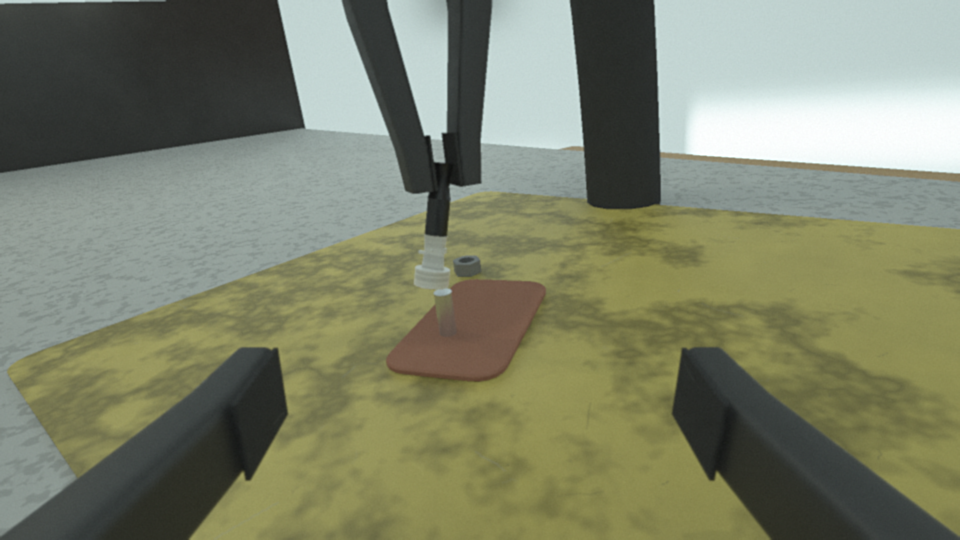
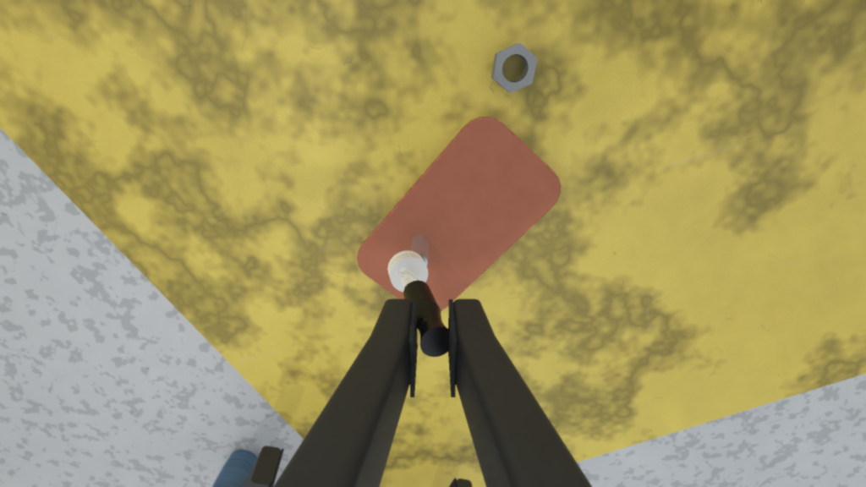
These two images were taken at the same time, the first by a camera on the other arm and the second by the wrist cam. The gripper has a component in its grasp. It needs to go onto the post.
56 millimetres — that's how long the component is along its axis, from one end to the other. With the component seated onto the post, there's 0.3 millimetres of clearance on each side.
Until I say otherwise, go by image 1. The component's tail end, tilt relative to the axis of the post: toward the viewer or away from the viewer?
away

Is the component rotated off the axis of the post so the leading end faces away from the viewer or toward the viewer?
toward

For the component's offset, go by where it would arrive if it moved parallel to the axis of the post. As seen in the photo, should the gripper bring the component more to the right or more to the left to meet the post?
It should bring it more to the right.

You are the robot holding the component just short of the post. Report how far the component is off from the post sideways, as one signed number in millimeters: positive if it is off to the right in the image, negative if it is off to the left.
-5 mm

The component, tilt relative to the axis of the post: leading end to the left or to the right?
left

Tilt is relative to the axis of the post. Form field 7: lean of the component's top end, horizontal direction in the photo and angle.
Right, 13°

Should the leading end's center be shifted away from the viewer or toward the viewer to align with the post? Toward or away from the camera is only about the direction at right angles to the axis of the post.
away

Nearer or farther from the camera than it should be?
nearer
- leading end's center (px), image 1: [431, 285]
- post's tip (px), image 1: [442, 292]
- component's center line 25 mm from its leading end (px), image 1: [436, 232]
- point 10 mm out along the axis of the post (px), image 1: [439, 272]
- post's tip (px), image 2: [418, 262]
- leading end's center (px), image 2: [406, 267]
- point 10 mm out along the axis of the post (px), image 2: [416, 273]
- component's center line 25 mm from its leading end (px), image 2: [417, 294]
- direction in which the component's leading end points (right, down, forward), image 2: [-0.23, -0.34, 0.91]
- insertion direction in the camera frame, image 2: [0.02, -0.42, 0.91]
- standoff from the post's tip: 5 mm
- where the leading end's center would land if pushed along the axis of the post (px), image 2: [407, 262]
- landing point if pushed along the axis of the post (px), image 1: [432, 294]

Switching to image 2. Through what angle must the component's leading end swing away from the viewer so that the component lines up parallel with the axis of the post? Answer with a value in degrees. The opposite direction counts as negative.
-7

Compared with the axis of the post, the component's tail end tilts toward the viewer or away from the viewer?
toward
